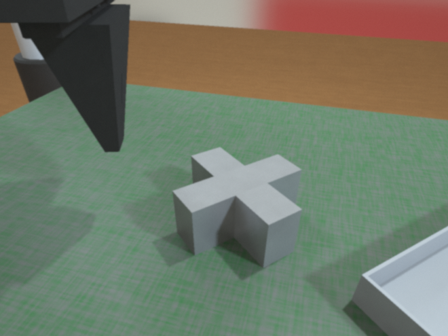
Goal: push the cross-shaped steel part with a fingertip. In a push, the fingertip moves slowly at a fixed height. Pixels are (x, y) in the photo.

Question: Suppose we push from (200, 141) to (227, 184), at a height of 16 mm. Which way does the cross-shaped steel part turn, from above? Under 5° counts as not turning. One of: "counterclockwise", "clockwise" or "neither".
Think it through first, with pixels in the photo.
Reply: In the photo, it goes mostly down.
The center of mass is at (239, 201).
The push's line passes through the center of mass.
Pushing down, through the center of mass, slides it with almost no turn.
Answer: neither
